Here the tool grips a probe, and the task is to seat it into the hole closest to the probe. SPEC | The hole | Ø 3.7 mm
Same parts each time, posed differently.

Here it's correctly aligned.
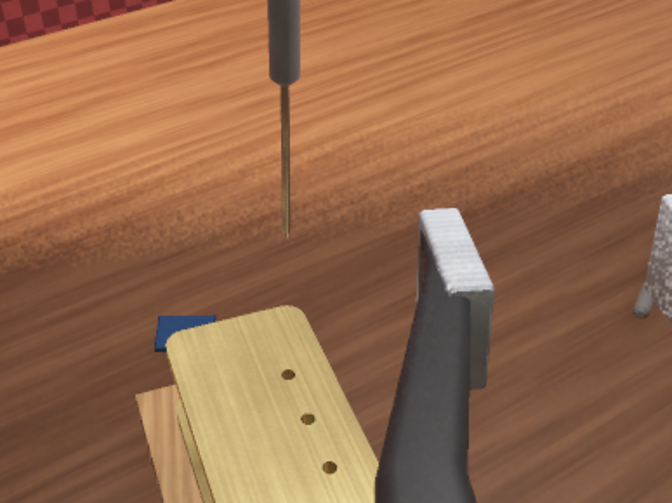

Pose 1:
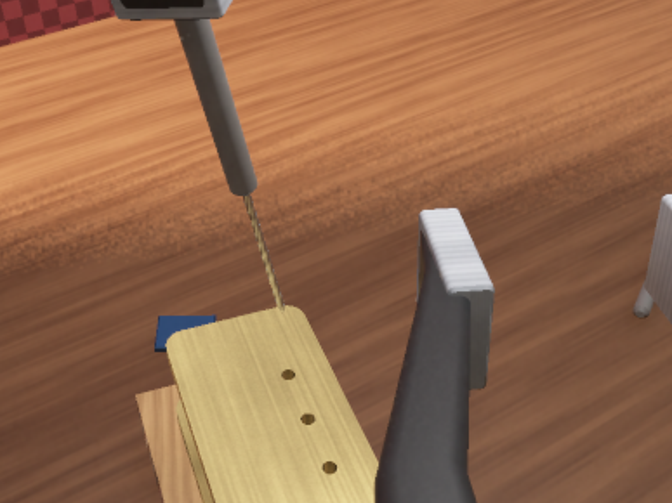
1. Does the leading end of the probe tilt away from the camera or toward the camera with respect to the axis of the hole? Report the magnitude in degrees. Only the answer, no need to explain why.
Away, 3.9 deg
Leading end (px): (283, 313)
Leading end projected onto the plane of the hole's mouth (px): (284, 385)

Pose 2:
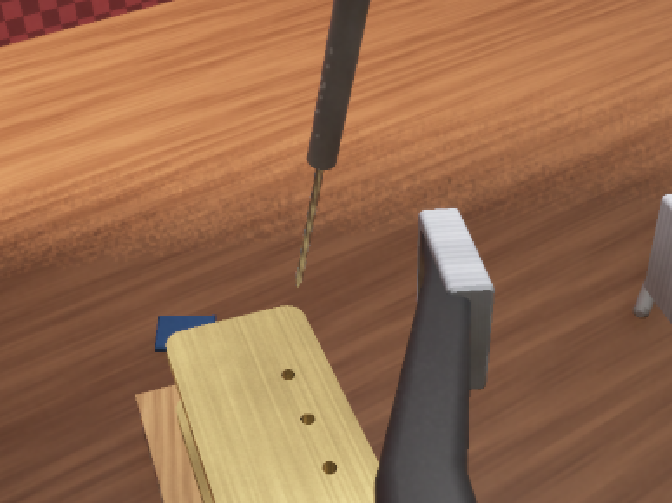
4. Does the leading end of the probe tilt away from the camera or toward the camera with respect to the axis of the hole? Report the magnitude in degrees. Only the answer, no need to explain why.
Away, 8.1 deg
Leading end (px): (297, 287)
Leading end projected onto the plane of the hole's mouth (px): (297, 381)

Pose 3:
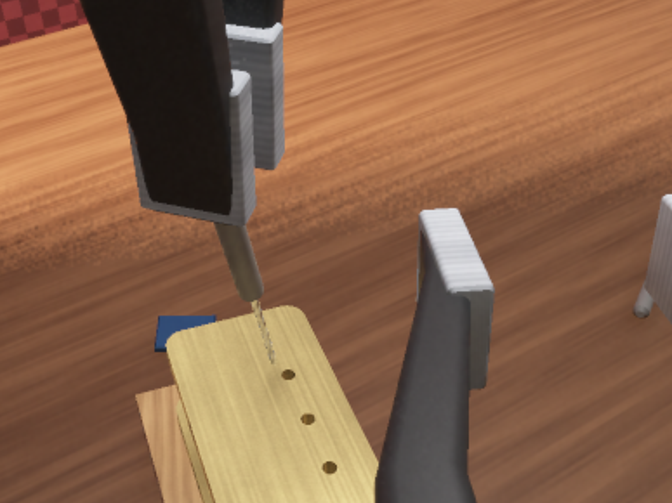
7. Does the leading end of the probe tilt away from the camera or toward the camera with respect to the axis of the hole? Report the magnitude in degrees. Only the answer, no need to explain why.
Away, 16.4 deg
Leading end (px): (275, 365)
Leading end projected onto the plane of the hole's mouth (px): (275, 366)

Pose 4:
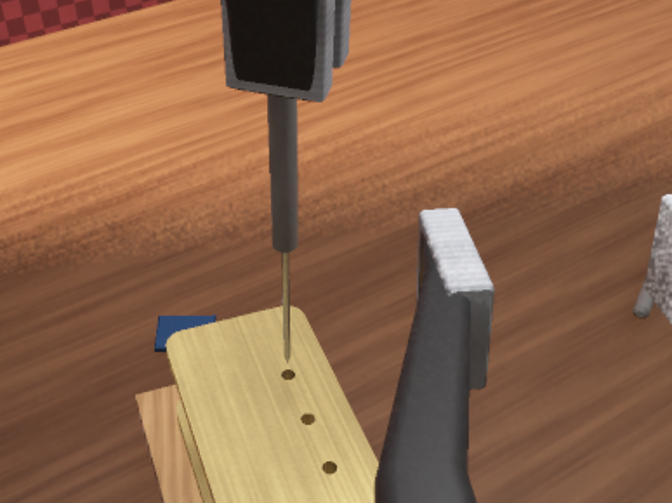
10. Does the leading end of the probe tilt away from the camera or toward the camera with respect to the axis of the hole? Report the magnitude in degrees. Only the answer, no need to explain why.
0.0 deg
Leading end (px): (287, 362)
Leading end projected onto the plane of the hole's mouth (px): (287, 374)

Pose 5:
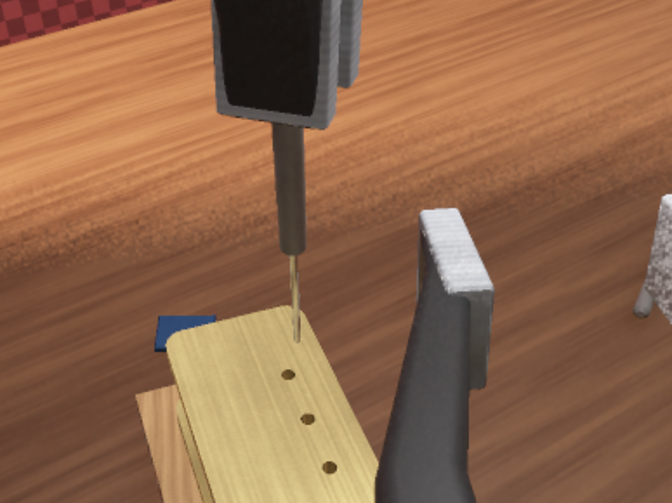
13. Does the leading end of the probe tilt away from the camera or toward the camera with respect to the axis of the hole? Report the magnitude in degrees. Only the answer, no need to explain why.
Away, 10.5 deg
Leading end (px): (297, 345)
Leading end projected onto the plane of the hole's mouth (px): (297, 373)

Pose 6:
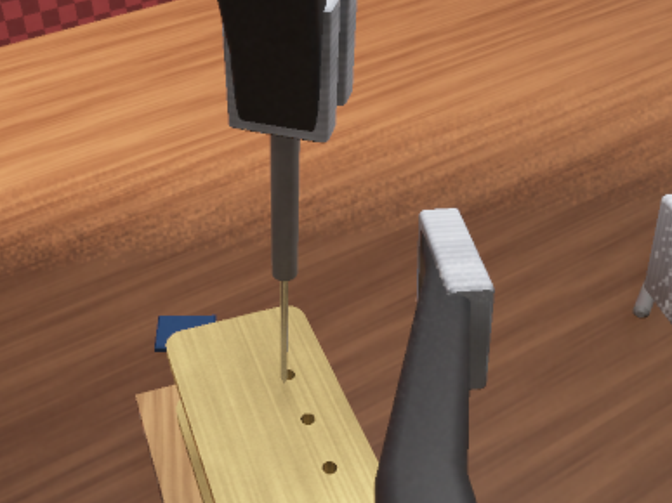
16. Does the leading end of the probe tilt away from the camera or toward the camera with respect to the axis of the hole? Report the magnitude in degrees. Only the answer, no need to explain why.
Away, 1.9 deg
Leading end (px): (284, 383)
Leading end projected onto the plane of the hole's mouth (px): (284, 384)

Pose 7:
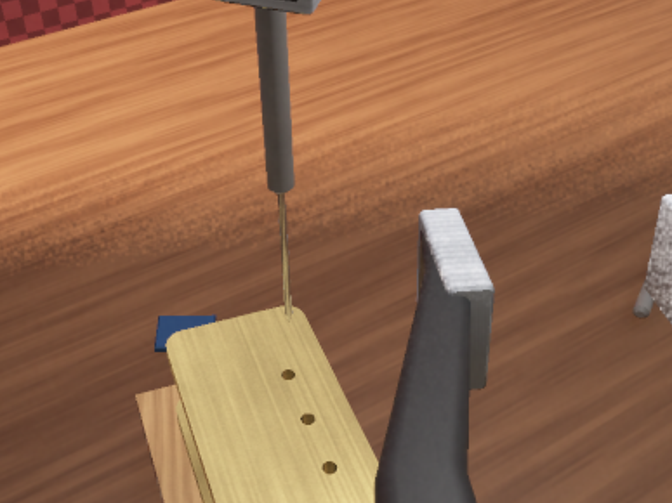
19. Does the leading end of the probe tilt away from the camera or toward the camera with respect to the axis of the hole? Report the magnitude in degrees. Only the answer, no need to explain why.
Toward, 2.4 deg
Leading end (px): (289, 321)
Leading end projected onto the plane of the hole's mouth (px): (289, 372)
